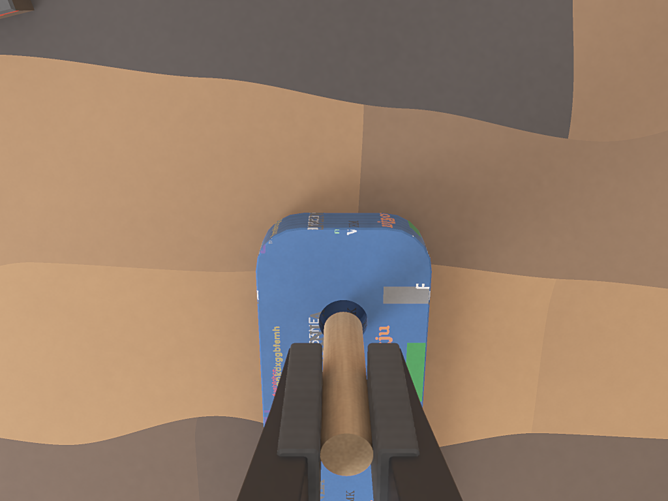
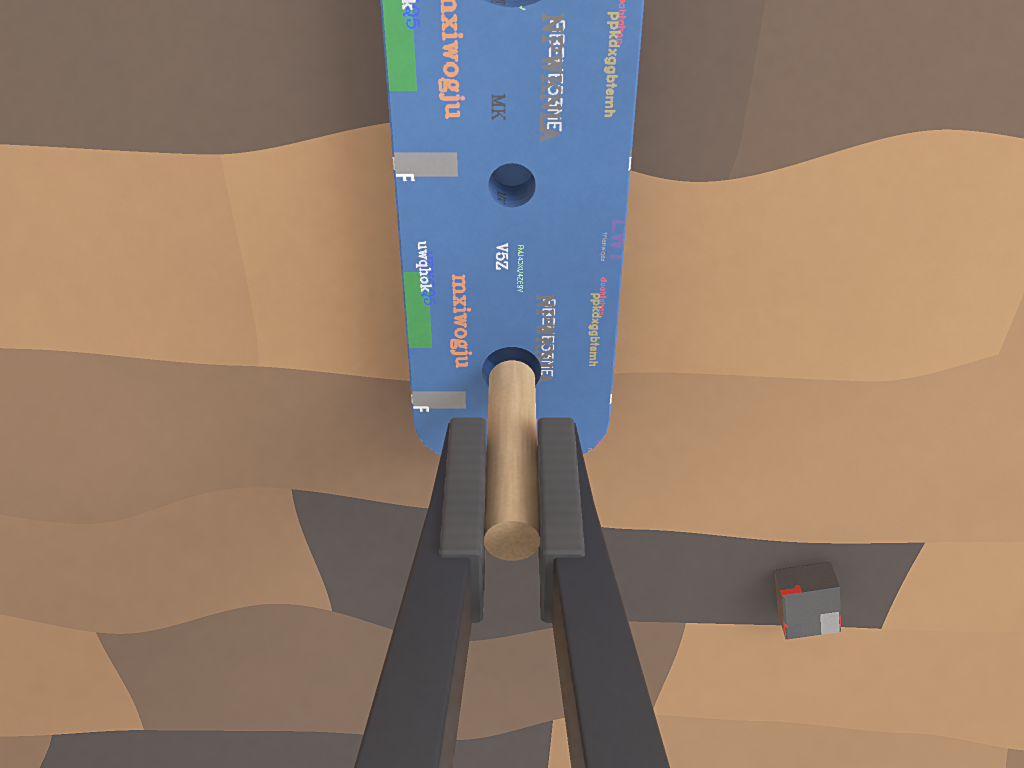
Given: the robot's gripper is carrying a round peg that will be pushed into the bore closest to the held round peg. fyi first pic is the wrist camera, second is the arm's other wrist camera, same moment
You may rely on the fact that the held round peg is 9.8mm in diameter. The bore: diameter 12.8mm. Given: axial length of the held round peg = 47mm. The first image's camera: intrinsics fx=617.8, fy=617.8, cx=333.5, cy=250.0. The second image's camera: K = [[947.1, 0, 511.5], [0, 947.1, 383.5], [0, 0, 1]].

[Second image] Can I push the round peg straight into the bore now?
Yes. It's lined up and straight, so push it straight in.
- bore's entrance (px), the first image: (343, 322)
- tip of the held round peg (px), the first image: (343, 329)
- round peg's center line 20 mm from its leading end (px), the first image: (344, 372)
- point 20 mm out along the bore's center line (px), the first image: (344, 364)
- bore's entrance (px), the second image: (511, 371)
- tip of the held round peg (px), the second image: (512, 379)
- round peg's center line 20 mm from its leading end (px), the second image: (512, 439)
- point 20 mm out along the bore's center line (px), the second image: (512, 430)
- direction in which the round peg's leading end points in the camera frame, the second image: [0.00, -0.60, 0.80]
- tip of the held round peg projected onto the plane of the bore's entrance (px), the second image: (511, 370)
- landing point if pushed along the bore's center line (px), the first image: (343, 322)
